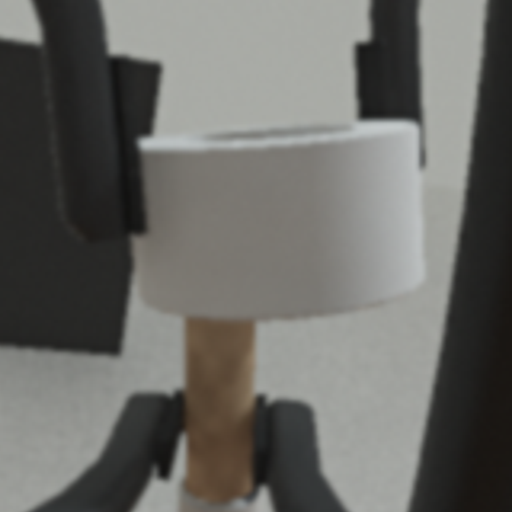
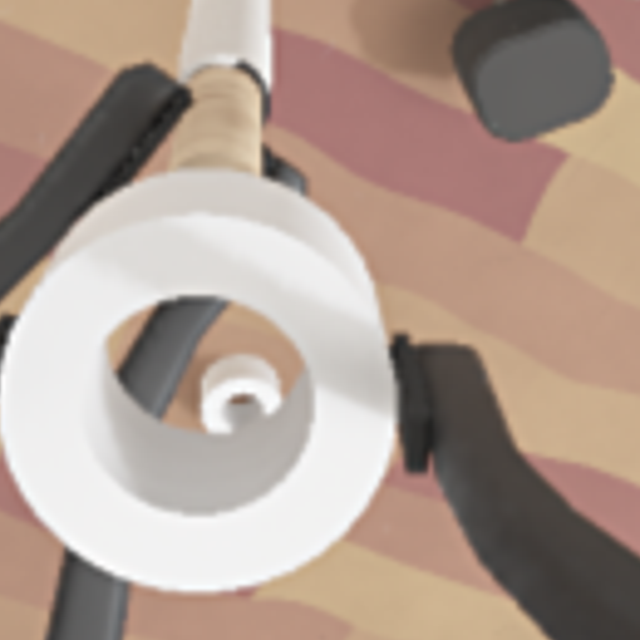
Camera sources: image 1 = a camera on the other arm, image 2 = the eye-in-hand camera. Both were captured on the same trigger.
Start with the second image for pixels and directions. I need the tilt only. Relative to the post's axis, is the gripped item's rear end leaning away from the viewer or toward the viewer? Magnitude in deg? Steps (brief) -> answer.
If it were straight, the gripped item would be seen about 28° from end-on
It's seen about 20° from end-on
Its rear end leans 28 - 20 = 8° toward the viewer, so its leading end points away from the viewer
Answer: toward, 8°

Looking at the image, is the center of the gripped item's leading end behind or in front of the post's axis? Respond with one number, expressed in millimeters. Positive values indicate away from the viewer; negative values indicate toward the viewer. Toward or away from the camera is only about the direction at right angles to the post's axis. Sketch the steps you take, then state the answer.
The second image: leading end at (207, 336), post at (212, 198)
The first image: leading end at (279, 282), post at (220, 281)
Let g be the gap along the axis, d the offset away from the second image's camera, and s the offset to the right in the second image
s ≈ 0.5 mm
In the second image it looks 11.0 mm out along the axis: 0.37 g + 0.93 d - 0.01 s = 11.0
In the first image it looks 0.0 mm out along the axis: 0.94 g - 0.28 d + 0.16 s = 0.0
Solving: g = 3.1 mm, d = 10.6 mm
Answer: 10.6

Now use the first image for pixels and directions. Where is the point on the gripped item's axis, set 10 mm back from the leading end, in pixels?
(272, 179)

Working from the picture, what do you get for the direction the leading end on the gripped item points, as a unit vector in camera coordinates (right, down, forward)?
[0.07, 0.98, 0.17]

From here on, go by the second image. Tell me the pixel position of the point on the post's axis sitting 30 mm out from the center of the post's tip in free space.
(195, 388)

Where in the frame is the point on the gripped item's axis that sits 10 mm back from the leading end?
(201, 383)

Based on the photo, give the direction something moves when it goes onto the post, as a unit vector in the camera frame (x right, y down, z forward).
[-0.02, -0.30, 0.95]

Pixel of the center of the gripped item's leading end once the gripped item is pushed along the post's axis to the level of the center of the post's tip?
(208, 318)

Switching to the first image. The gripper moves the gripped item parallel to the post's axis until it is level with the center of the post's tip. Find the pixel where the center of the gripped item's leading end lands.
(278, 311)

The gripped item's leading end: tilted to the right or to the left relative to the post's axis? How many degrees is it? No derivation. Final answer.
right, 5°

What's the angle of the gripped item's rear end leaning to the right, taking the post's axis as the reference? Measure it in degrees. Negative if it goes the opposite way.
-5
